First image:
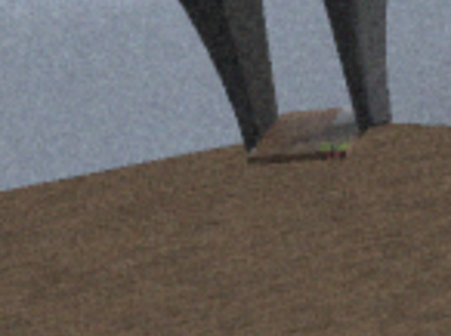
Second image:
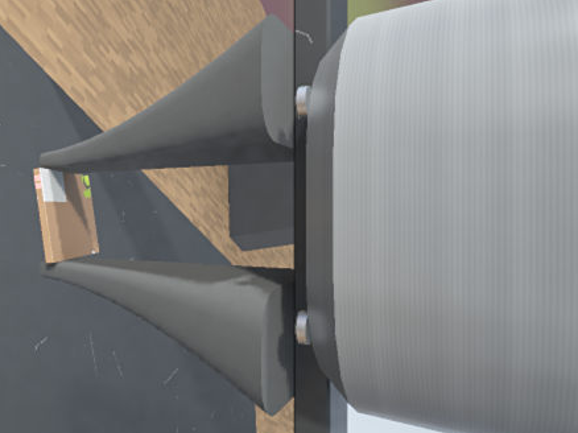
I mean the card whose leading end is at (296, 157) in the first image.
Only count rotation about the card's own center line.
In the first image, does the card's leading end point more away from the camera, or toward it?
toward
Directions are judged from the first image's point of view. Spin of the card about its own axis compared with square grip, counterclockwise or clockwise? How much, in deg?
clockwise, 8.4 deg
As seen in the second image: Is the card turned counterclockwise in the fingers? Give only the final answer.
yes
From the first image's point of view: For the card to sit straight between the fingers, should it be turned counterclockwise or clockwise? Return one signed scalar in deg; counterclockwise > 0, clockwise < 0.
8.4
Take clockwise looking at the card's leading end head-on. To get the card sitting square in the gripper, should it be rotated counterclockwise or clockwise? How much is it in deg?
counterclockwise, 8.4 deg
